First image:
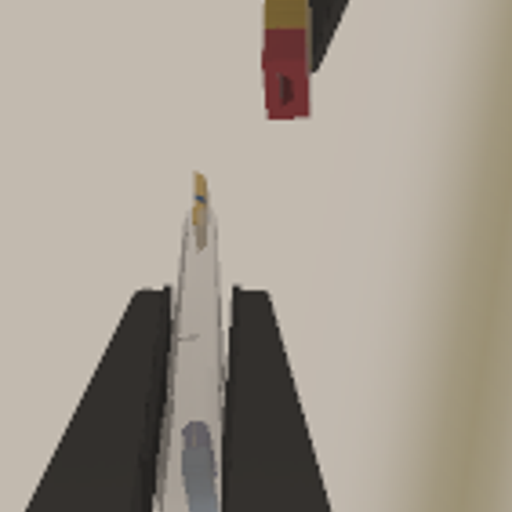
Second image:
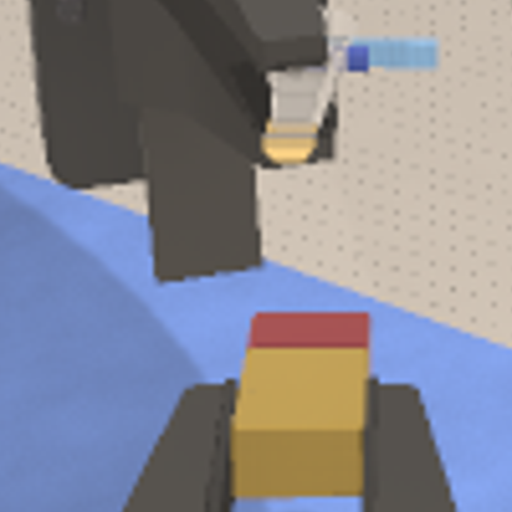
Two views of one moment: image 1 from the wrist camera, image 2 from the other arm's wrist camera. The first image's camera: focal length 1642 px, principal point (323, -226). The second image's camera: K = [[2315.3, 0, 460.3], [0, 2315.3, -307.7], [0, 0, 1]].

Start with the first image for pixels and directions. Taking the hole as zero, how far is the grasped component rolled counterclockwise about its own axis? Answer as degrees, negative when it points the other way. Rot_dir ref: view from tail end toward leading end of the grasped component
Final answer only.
2
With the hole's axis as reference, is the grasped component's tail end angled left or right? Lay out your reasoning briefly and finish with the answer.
Leading end at (202, 185)
30 mm back along its center line: (197, 360)
If it were straight, that would be at (187, 361)
The difference has a component of 9.8 px right
At about 8.38 px/mm, that's 9.8 / 8.38 = 1.2 mm
Its tail end leans asin(1.2 / 30) = 2° that way, so its leading end points left
Final answer: right
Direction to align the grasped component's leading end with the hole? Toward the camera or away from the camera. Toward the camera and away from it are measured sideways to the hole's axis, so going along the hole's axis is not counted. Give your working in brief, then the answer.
The first image: leading end at (202, 185), hole at (286, 90)
The second image: leading end at (287, 154), hole at (311, 346)
Let g be the gap along the axis, d the offset away from the first image's camera, and s the offset to the right in the first image
s ≈ -11.3 mm
In the first image it looks 12.8 mm out along the axis: 0.64 g + 0.77 d + 0.03 s = 12.8
In the second image it looks -4.8 mm across the axis (right is positive): 0.97 d + 0.23 s = -4.8
Solving: g = 23.3 mm, d = -2.3 mm
Final answer: away
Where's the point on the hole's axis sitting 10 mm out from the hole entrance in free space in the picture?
(285, 135)
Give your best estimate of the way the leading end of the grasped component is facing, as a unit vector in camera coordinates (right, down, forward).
[-0.05, -0.48, 0.88]
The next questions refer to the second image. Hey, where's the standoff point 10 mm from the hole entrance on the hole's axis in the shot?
(316, 304)
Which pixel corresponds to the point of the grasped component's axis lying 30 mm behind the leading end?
(302, 79)
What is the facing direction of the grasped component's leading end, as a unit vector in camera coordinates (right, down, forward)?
[0.02, 0.09, -1.00]
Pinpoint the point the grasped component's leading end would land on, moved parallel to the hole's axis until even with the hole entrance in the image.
(273, 235)
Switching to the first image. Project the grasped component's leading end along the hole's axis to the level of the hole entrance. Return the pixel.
(210, 75)
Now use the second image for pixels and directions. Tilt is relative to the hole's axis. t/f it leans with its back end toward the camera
false
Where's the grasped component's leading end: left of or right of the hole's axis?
left
